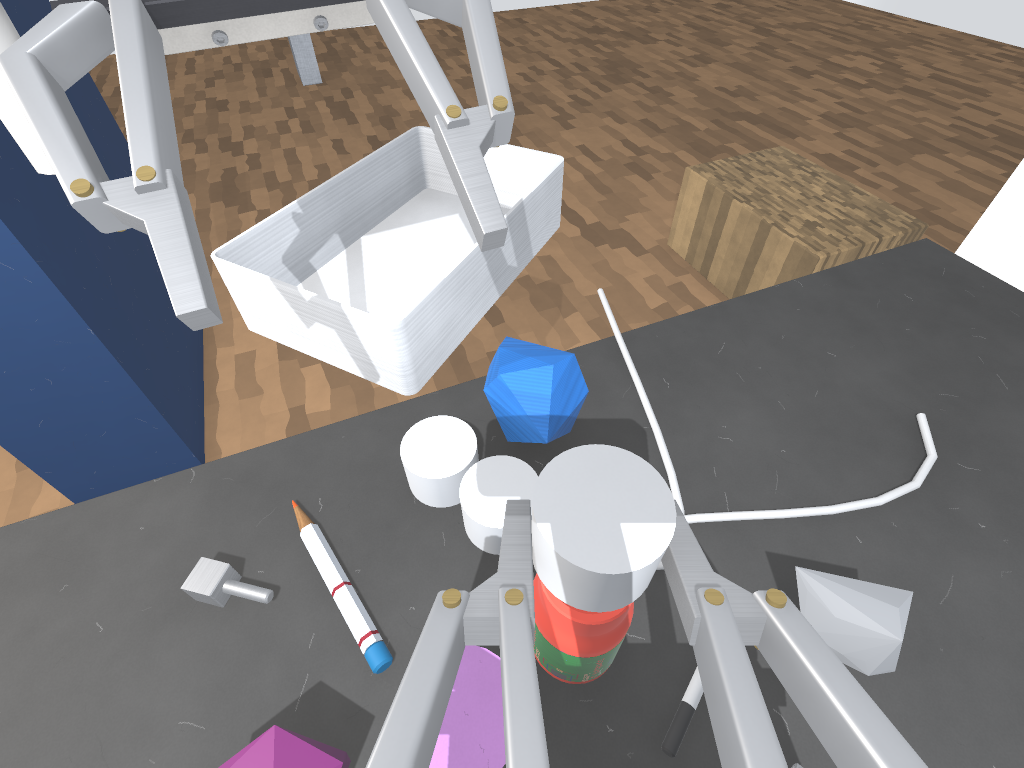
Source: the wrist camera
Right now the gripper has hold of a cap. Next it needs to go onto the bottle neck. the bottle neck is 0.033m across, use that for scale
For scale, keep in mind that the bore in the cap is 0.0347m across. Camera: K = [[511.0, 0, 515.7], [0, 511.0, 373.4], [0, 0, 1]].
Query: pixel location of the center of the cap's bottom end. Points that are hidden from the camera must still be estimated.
(592, 547)
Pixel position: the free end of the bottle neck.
(588, 572)
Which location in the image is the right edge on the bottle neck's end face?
(635, 587)
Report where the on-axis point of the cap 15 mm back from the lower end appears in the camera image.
(598, 525)
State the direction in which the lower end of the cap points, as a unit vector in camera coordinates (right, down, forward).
[0.00, 0.68, 0.73]
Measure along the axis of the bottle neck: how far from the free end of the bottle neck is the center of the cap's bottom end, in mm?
19.4 mm
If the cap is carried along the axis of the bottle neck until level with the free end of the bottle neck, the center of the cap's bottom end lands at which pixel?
(586, 572)
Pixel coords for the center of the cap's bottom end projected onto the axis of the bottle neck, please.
(594, 546)
